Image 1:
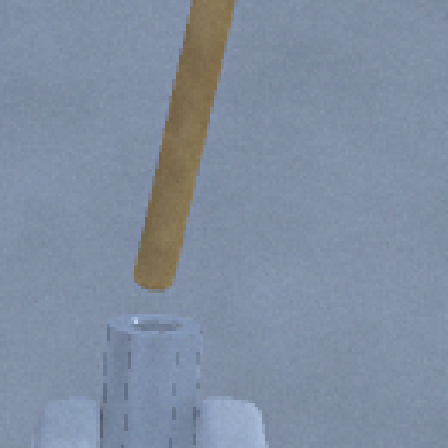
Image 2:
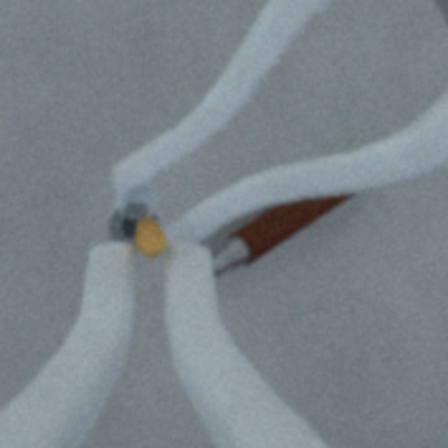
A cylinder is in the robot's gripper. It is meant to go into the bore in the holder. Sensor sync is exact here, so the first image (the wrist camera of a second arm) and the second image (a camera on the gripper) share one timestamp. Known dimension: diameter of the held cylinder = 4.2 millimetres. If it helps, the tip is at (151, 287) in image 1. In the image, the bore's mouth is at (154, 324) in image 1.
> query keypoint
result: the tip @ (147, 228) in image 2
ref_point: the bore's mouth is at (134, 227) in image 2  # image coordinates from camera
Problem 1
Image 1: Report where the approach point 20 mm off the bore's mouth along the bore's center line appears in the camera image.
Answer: (165, 134)

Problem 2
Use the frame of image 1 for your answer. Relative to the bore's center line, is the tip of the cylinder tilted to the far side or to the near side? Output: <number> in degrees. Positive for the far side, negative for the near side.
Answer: 5.9

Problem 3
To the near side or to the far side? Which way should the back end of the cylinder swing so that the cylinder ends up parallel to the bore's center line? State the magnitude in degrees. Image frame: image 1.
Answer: 5.9 deg to the far side

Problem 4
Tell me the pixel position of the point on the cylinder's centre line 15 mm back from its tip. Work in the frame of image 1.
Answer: (182, 145)

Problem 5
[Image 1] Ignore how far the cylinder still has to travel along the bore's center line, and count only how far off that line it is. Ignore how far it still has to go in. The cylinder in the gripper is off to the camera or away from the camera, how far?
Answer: To the camera, 2.6 mm.

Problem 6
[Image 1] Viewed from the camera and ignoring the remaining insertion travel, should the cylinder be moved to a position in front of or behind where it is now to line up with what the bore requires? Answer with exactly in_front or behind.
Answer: behind

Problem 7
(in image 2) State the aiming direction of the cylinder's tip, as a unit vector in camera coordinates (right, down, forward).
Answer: [-0.04, 0.13, 0.99]

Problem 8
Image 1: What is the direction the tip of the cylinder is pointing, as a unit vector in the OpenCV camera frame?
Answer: [-0.21, 0.96, 0.18]

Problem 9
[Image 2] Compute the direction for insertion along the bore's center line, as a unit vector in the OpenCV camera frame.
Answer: [-0.03, -0.05, 1.00]

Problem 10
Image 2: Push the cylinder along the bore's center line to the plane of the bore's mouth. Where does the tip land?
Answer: (147, 223)

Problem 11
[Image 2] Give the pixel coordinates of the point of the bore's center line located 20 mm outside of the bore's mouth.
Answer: (132, 252)

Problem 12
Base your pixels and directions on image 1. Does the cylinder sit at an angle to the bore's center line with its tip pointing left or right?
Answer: left

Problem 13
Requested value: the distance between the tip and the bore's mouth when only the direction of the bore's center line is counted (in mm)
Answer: 4.5

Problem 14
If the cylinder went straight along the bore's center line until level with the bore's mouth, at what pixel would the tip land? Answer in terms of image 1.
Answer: (149, 330)

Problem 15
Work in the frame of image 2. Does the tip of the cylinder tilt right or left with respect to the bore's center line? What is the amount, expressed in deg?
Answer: 0.9 deg left

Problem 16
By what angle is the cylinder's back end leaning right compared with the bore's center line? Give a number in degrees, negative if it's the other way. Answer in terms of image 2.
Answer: 0.9
